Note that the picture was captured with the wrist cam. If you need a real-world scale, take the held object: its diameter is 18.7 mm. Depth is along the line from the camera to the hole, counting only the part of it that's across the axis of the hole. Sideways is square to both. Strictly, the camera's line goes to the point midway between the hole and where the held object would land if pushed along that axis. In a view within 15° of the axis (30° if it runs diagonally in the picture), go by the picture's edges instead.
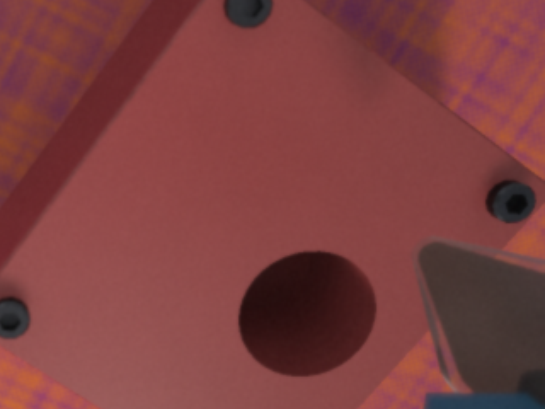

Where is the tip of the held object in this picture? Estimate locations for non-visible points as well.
[429, 251]
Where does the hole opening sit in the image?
[307, 315]
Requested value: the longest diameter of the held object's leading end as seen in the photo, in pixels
38 px
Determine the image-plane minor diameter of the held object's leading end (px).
29 px
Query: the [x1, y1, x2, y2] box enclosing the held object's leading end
[411, 236, 447, 267]
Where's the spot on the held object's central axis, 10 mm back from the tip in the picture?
[482, 298]
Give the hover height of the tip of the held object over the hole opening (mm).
12.5 mm
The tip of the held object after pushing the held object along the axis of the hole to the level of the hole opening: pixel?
[374, 216]
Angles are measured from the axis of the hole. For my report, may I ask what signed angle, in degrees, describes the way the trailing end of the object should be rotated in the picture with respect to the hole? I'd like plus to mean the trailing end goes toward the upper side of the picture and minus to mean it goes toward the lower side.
+6.6°
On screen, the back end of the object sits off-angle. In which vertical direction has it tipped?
Down
